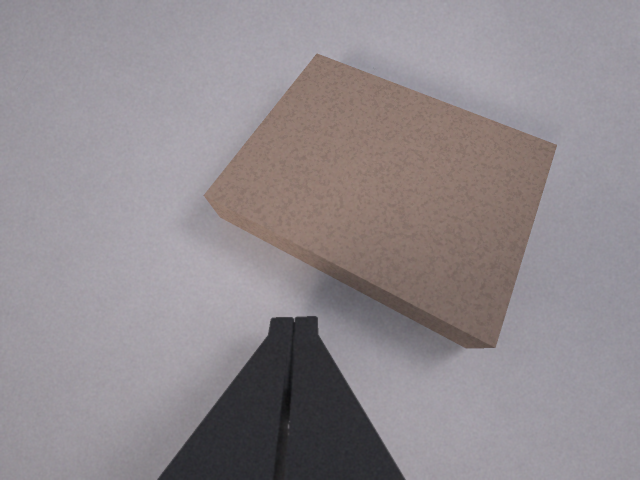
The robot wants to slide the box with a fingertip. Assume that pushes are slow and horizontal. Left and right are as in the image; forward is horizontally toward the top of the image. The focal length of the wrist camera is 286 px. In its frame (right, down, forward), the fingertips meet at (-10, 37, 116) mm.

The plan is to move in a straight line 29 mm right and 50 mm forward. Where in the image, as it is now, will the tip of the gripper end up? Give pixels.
(359, 220)

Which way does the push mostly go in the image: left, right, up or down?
up

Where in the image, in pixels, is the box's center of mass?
(382, 182)

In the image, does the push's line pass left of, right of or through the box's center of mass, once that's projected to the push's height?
Through it

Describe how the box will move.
It slides along with almost no turn.

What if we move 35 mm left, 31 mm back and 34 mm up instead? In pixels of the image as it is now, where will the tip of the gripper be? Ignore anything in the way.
(145, 447)

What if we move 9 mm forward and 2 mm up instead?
(295, 307)
